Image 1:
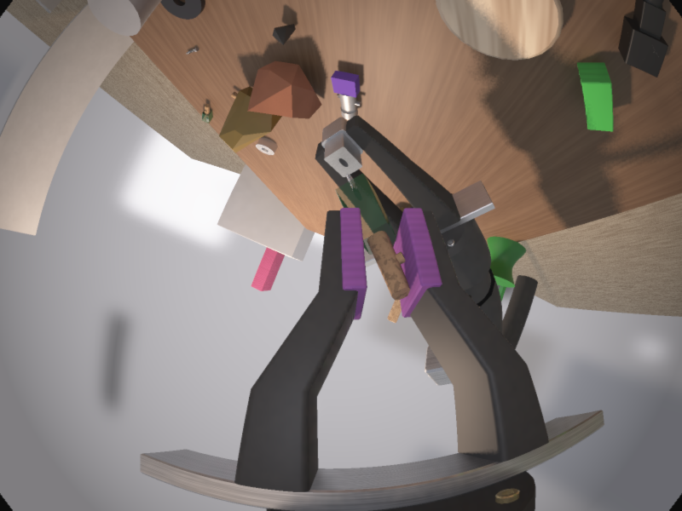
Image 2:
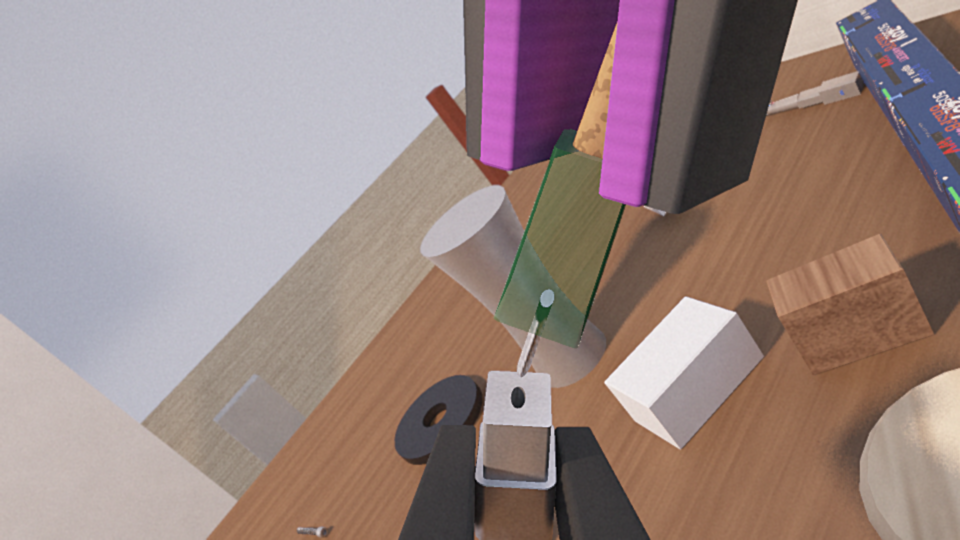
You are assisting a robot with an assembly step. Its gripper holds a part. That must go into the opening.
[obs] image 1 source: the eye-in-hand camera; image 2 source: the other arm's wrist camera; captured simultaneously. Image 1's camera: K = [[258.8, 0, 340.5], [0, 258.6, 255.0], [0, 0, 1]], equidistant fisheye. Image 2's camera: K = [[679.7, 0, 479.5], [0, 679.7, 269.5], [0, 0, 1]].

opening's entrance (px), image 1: (343, 162)
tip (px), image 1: (349, 177)
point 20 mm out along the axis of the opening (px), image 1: (345, 191)
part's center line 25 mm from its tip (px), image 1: (365, 211)
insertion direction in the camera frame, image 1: [-0.03, -0.85, 0.52]
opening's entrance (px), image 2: (518, 397)
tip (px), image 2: (522, 369)
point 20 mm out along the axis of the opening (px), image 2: (521, 300)
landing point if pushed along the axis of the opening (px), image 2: (521, 408)
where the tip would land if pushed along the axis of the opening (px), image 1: (348, 166)
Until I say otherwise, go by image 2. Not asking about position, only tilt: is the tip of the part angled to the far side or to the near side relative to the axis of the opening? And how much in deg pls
1 degree to the far side
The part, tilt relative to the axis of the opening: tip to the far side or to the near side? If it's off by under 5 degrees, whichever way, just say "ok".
ok
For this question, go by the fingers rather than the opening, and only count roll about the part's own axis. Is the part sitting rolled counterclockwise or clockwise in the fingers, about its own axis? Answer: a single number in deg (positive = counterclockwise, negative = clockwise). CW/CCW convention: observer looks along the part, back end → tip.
+29
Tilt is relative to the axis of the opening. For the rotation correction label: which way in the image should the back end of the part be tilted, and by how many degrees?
Left, 14°
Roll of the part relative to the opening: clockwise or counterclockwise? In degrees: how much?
10 degrees clockwise
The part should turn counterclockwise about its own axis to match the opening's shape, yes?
yes
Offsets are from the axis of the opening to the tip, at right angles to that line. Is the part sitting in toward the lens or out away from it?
in
